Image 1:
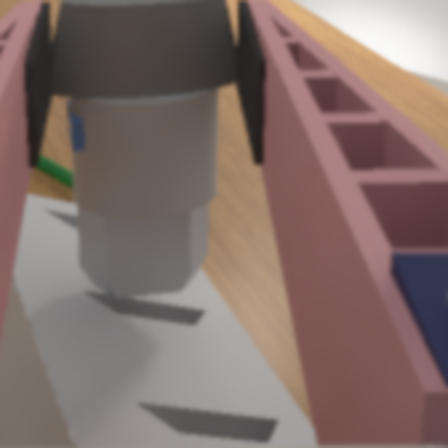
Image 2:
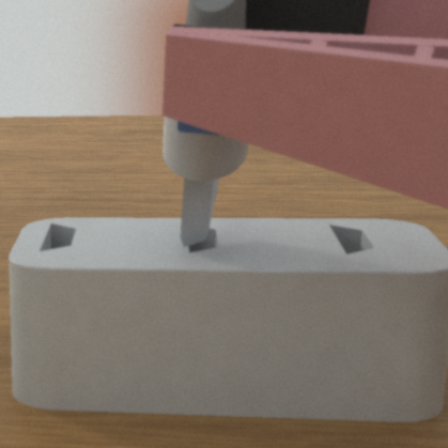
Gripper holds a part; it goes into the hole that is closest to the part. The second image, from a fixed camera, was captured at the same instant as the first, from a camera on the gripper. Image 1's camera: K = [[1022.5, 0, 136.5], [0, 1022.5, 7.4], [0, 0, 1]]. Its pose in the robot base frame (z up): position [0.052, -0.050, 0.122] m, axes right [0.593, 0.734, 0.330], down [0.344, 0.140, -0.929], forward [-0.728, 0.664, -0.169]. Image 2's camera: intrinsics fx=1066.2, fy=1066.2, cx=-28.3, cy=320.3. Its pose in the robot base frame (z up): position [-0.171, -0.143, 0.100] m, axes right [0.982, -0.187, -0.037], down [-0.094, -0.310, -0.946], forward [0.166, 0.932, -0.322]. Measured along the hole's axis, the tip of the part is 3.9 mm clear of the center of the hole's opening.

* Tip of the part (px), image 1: x=147, y=288
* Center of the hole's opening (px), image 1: x=151, y=310
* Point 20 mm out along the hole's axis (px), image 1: x=185, y=218
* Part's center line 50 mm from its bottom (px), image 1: x=144, y=47
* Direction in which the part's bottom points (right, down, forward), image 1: [0.01, 0.95, 0.31]
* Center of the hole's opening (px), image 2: x=202, y=237
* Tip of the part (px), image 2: x=199, y=224
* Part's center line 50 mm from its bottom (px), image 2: x=214, y=26
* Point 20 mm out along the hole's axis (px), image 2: x=205, y=155
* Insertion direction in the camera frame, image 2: [0.04, 0.95, 0.32]
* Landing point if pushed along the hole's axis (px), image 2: x=199, y=239
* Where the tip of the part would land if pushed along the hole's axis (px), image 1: x=140, y=306

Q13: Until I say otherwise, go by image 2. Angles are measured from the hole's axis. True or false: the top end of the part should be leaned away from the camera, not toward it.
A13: True

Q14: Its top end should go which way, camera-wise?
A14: Away from the camera.

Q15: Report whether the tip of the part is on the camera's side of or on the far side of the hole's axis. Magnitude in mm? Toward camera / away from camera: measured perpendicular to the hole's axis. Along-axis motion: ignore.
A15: Camera's side, 2.0 mm

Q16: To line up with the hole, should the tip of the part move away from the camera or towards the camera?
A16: Away

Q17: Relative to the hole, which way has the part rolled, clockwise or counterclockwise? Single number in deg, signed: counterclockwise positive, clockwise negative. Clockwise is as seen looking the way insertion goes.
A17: -8

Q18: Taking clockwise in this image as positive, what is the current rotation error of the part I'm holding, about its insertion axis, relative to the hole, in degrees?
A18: +8°

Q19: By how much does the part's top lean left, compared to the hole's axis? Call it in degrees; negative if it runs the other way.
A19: -2

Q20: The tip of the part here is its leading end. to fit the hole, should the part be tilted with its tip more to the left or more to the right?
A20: right
